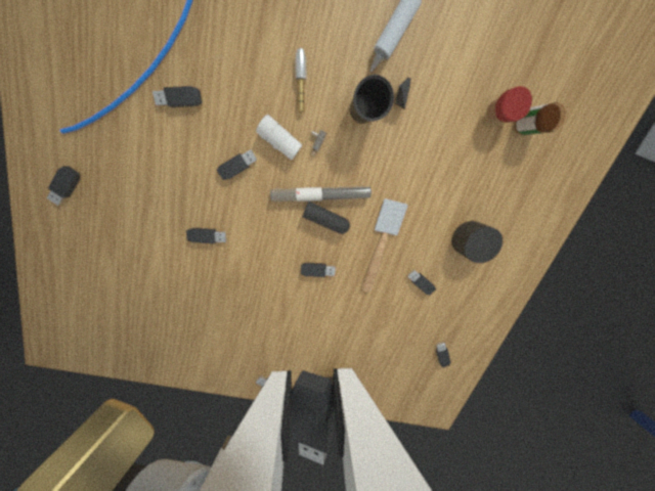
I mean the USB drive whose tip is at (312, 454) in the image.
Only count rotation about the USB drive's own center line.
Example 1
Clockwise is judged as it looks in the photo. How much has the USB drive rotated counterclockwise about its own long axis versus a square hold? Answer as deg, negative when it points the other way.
-24
